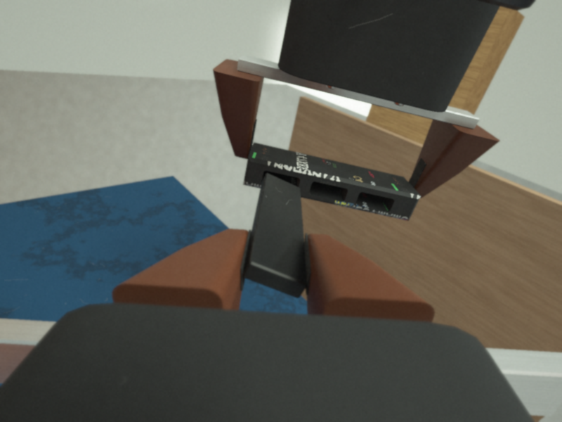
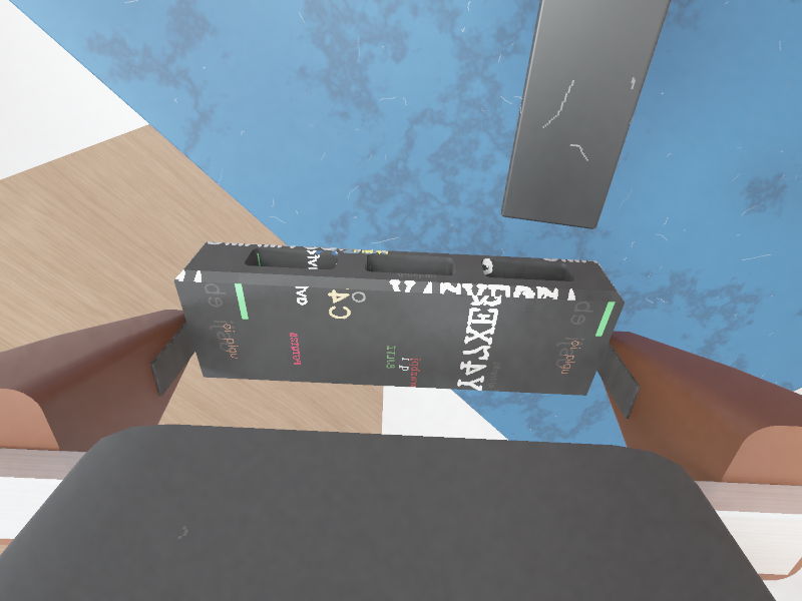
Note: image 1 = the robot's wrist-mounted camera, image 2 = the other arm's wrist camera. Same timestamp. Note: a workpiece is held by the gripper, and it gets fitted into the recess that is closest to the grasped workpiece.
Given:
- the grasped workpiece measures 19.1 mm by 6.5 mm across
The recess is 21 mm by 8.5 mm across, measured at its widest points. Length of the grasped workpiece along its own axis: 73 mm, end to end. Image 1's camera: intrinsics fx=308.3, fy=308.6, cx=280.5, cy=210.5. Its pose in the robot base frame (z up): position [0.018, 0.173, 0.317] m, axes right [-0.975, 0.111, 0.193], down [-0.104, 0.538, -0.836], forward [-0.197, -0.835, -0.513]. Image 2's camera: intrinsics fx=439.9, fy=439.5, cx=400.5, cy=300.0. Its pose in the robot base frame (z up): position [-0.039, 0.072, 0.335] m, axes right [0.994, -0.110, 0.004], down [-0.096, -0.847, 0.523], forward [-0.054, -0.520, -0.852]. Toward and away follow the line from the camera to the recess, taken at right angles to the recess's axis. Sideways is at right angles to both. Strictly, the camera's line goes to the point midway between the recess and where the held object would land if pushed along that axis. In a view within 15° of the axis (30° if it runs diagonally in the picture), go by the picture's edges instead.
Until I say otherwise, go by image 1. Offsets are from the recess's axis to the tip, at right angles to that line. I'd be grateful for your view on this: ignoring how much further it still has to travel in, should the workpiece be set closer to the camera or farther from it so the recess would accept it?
farther
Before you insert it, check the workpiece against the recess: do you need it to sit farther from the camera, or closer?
Farther
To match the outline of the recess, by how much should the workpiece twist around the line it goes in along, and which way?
Anticlockwise, 13°.
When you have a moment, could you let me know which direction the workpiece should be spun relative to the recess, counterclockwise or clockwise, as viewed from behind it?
Counterclockwise
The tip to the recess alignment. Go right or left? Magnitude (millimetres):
0 mm
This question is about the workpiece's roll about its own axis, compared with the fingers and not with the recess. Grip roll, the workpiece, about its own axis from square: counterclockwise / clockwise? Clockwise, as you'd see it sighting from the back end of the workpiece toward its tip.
Clockwise
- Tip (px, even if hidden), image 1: (280, 185)
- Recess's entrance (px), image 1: (280, 181)
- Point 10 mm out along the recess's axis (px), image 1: (280, 188)
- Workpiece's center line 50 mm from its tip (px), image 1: (277, 238)
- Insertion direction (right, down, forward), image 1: [0.02, -0.46, 0.89]
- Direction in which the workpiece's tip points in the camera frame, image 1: [0.02, -0.46, 0.89]
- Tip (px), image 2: (546, 217)
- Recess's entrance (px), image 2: (527, 269)
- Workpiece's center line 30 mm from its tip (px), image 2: (588, 54)
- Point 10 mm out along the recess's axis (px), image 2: (536, 231)
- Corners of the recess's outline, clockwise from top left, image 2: (480, 258), (566, 262), (576, 281), (484, 277)
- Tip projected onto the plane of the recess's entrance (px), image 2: (531, 278)
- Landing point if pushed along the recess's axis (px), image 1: (281, 175)
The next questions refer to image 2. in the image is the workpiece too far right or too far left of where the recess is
too far right
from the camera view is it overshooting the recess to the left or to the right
to the right
